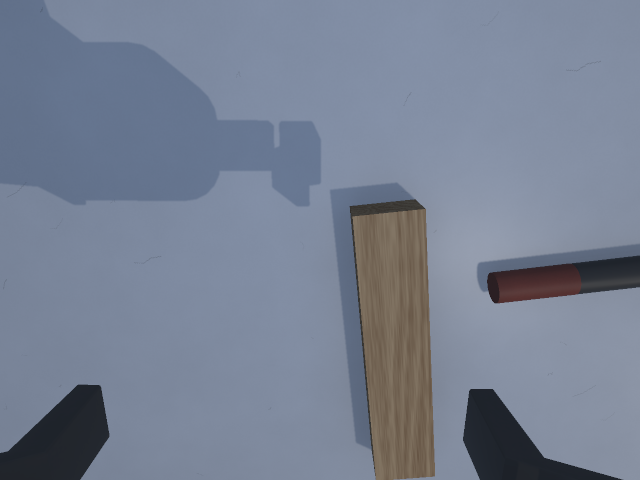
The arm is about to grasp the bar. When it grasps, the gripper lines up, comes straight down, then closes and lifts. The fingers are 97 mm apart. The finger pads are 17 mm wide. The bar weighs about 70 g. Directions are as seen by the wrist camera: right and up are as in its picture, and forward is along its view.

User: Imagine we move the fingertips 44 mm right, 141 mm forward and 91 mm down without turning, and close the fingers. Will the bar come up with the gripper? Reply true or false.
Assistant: false

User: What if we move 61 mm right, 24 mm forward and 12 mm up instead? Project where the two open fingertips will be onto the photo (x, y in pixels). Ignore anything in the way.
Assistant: [330, 344] and [628, 347]

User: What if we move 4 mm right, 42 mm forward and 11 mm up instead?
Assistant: [175, 334] and [436, 336]

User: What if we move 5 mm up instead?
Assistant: [105, 393] and [465, 396]

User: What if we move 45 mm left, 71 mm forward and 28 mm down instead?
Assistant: [88, 408] and [307, 411]

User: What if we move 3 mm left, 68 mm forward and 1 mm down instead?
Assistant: [179, 347] and [402, 350]

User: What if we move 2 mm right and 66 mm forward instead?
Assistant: [189, 347] and [414, 350]
